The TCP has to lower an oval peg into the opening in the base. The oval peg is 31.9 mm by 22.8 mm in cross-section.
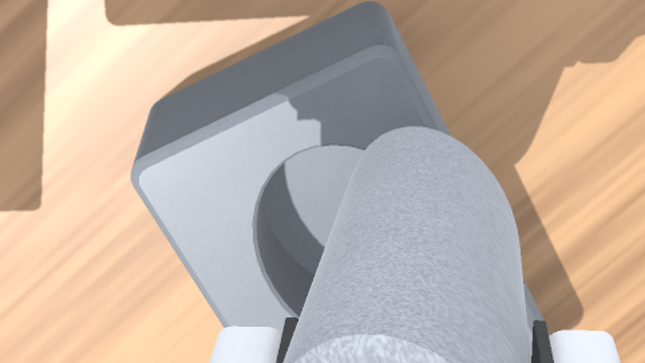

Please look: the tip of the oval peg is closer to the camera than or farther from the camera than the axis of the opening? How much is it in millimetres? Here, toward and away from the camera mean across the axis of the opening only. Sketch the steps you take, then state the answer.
Tip at [433, 231], opening at [354, 251]
Gap along the axis ≈ 8.9 mm
Pushed straight in, it lands at [425, 200]
Its miss has a component of 36.0 px closer to the camera
Scale that way ≈ 5.96 px/mm
Offset = 36.0 / 5.96 = 6.0 mm
Answer: Closer, 6.0 mm
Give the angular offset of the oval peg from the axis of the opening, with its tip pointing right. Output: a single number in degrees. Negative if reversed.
9
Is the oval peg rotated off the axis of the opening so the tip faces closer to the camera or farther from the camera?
Farther
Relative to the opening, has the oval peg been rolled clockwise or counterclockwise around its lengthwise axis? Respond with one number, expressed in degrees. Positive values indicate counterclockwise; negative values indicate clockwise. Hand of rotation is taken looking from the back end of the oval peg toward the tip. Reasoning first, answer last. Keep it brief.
Across its tip, its midline runs from [366, 252] to [502, 209]
Matched to the opening, that would run from [368, 258] to [500, 203]
So it's rolled about 5° clockwise
Answer: -5
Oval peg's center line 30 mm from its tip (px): [421, 335]
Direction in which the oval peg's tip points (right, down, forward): [0.07, -0.18, 0.98]
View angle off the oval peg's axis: 22°
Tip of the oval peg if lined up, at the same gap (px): [358, 284]
